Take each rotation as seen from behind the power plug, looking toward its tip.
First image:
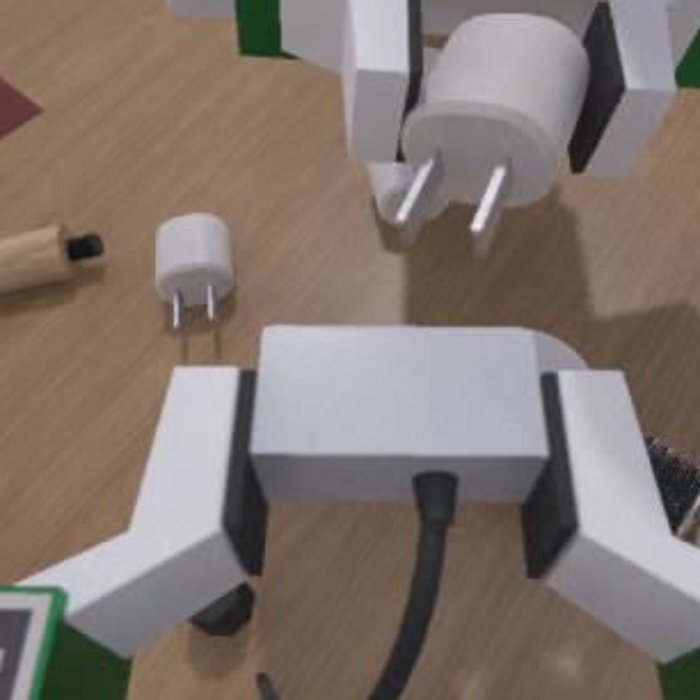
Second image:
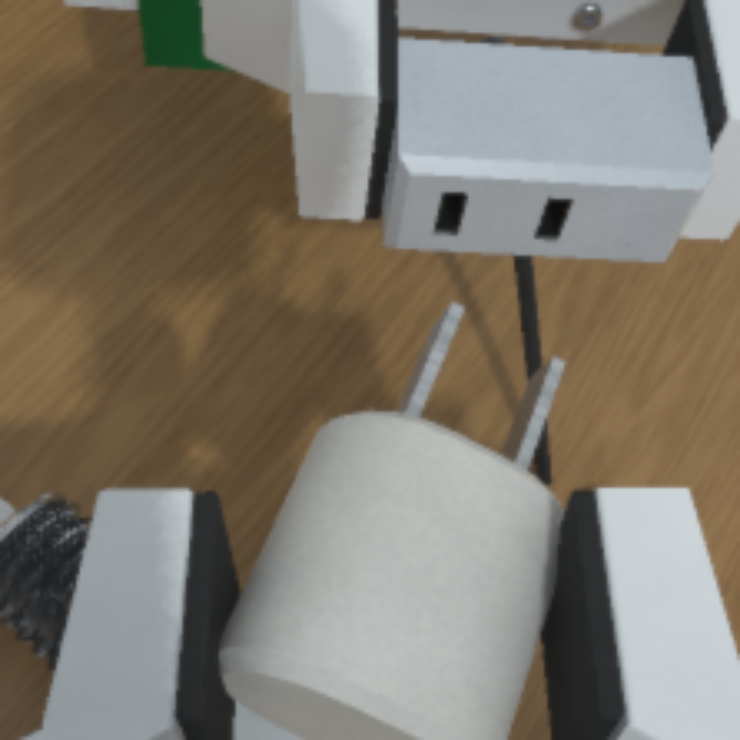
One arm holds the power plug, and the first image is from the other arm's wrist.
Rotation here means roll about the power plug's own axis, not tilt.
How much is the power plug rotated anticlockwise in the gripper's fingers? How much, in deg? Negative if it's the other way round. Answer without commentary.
-19

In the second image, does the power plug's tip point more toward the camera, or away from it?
Away
